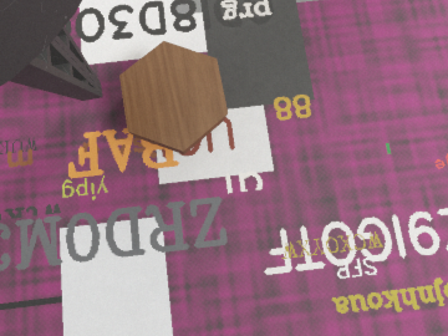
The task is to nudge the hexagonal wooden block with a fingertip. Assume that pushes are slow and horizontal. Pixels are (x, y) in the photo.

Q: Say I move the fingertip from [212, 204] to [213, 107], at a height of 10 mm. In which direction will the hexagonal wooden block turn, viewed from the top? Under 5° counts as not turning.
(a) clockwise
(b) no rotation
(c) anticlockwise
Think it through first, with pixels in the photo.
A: In the photo, it goes mostly up.
The center of mass is at [174, 99].
The push's line passes right of the center of mass.
Pushing up, right of the center of mass, turns it counterclockwise.
Answer: c
